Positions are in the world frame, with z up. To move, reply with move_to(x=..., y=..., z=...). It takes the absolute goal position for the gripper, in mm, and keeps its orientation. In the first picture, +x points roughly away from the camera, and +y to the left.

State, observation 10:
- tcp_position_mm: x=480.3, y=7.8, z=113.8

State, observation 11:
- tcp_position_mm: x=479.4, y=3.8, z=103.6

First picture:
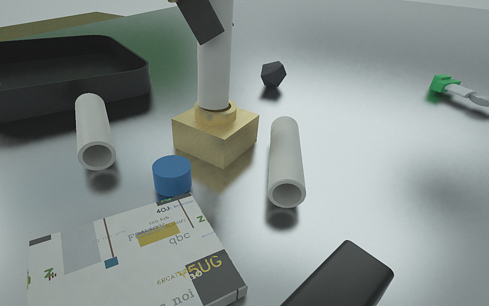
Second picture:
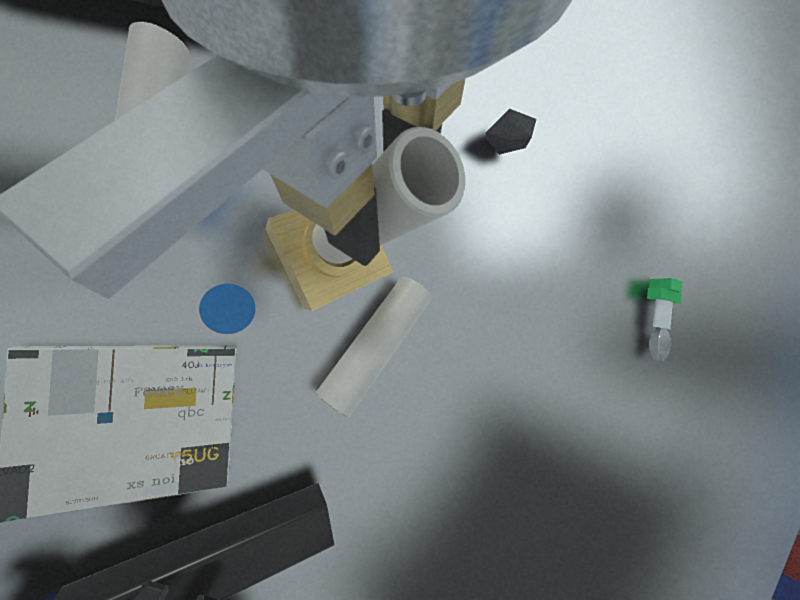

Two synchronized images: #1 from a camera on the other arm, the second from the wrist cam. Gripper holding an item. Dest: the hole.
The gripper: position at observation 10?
x=480.3, y=7.8, z=113.8

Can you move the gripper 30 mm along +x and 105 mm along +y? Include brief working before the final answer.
Now at x=479.4, y=3.8, z=103.6
Move by x=30.0, y=105.0, z=0.0
x: 479.4 + 30.0 = 509.4
y: 3.8 + 105.0 = 108.8
z: 103.6 + 0.0 = 103.6
Answer: move_to(x=509.4, y=108.8, z=103.6)
